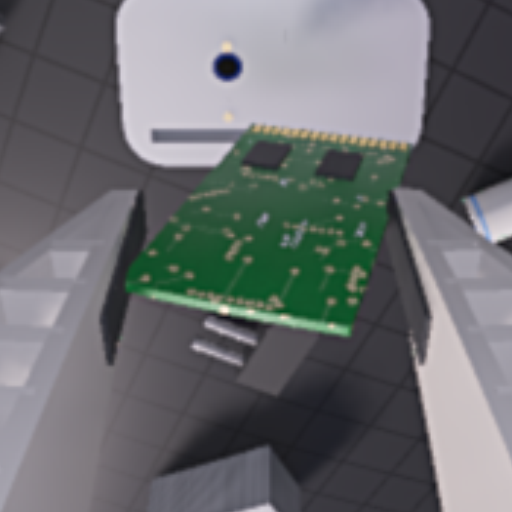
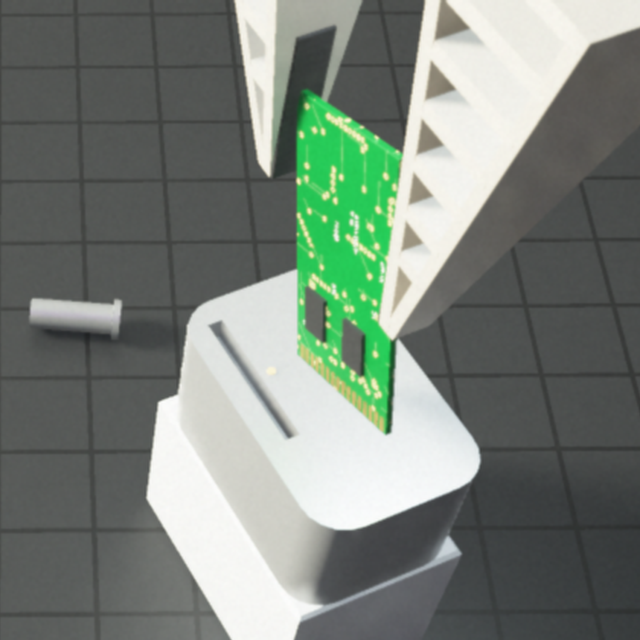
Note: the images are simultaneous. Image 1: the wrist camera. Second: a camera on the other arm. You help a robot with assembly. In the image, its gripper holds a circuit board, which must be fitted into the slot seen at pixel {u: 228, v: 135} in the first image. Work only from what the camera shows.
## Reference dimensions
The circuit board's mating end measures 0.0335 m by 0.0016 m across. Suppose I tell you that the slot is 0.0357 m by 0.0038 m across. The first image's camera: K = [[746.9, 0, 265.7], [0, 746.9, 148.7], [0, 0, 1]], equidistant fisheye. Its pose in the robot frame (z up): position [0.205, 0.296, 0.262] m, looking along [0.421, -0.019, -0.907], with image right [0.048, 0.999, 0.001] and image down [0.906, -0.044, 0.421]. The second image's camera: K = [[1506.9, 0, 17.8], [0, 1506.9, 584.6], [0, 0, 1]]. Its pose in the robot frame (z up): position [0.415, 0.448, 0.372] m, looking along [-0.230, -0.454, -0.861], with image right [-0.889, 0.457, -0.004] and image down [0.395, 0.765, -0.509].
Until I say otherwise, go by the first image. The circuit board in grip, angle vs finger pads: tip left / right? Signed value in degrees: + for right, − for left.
18

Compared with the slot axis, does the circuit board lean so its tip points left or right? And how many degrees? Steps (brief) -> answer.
Tip at [330, 136]
50 mm back along its center line: [253, 267]
If it were straight, that would be at [357, 276]
The difference has a component of 103.5 px left
At about 6.88 px/mm, that's 103.5 / 6.88 = 15.0 mm
Its rear end leans asin(15.0 / 50) = 17° that way, so its tip points right
Answer: right, 17 degrees

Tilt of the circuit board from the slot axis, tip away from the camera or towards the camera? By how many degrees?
away, 1 degree

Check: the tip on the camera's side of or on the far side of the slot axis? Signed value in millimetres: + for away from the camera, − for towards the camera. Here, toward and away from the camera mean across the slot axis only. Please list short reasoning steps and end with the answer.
The first image: tip at [330, 136], slot at [228, 135]
The second image: tip at [343, 393], slot at [252, 378]
Let g be the gap along the axis, d the offset away from the first image's camera, and s the offset to the right in the first image
s ≈ 21.8 mm
In the first image it looks -2.2 mm out along the axis: 0.41 g + 0.9 d - 0.14 s = -2.2
In the second image it looks 0.4 mm out along the axis: 0.63 g - 0.5 d - 0.59 s = 0.4
Solving: g = 16.0 mm, d = -6.3 mm
Answer: -6.3

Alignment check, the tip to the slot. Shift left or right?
left

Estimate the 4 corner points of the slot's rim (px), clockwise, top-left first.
[150, 128], [307, 128], [307, 143], [151, 143]

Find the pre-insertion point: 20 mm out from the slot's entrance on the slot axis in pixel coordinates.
[224, 175]

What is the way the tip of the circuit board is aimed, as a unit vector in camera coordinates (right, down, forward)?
[0.30, -0.40, 0.87]

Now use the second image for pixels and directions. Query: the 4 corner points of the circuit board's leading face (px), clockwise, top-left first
[297, 355], [303, 353], [392, 434], [385, 436]

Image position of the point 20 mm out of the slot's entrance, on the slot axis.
[265, 319]

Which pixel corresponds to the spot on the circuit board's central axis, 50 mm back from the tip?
[348, 175]

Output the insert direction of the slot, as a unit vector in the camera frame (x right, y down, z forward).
[0.00, 0.51, 0.86]

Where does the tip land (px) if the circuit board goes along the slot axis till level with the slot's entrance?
[329, 439]

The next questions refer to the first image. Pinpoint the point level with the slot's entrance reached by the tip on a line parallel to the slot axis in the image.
[324, 106]

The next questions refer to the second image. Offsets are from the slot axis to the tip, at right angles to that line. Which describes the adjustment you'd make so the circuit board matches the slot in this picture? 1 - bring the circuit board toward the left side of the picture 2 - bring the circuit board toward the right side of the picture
1

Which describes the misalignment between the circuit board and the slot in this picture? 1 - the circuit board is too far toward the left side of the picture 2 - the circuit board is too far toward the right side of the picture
2
